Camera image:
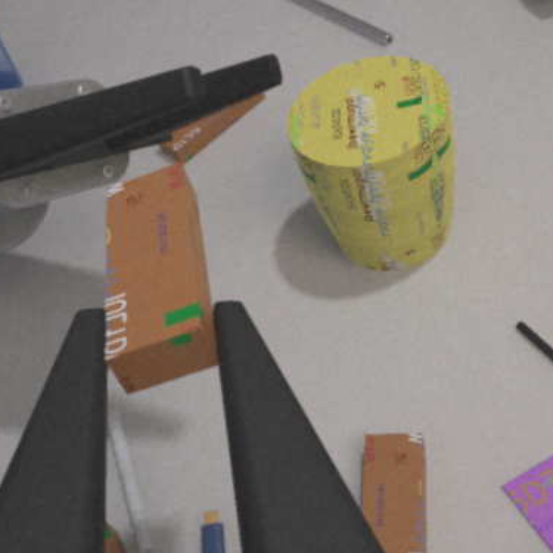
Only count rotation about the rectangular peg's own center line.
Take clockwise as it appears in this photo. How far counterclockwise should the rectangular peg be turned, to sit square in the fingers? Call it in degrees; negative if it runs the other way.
-19.8

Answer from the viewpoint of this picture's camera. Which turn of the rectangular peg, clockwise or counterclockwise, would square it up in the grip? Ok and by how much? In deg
19.8 deg clockwise

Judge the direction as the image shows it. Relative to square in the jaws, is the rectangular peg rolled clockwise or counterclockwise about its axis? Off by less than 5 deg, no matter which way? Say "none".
counterclockwise

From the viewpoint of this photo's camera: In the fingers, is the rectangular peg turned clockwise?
no
